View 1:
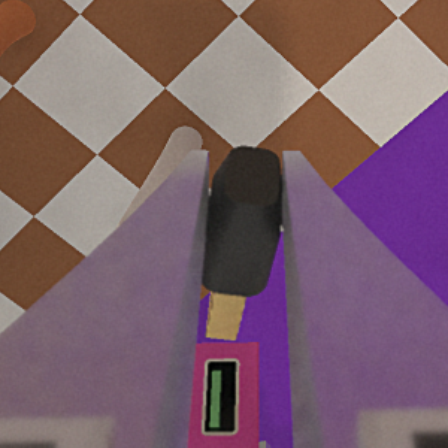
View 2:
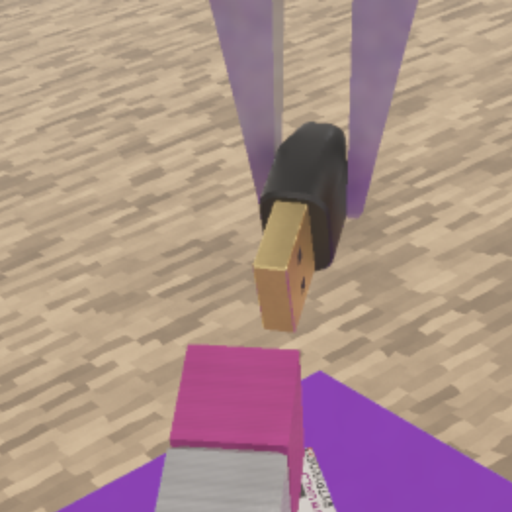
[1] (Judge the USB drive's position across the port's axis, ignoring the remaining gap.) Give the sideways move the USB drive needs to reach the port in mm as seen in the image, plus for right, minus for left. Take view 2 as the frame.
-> -1.2 mm
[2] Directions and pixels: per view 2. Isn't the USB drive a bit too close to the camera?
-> No
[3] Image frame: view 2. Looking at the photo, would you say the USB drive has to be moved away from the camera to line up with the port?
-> No
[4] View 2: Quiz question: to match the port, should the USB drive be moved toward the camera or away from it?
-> Toward it
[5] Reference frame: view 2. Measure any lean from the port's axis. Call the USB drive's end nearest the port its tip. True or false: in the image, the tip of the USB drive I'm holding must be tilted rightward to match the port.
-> True
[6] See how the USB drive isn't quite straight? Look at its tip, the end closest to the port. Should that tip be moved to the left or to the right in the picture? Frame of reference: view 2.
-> Right
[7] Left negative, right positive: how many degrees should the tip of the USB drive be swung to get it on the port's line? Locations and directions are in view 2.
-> 8°
